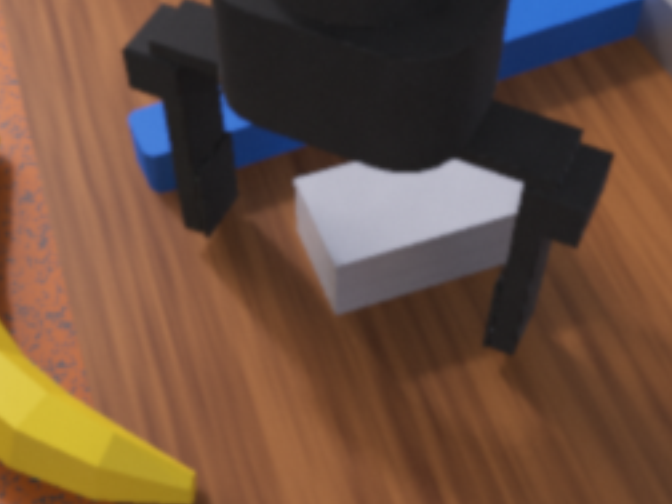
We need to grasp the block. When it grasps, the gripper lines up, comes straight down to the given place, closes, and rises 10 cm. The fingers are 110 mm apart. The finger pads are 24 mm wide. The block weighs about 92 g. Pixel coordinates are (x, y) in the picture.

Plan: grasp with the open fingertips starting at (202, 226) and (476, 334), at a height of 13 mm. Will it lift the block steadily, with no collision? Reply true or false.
false
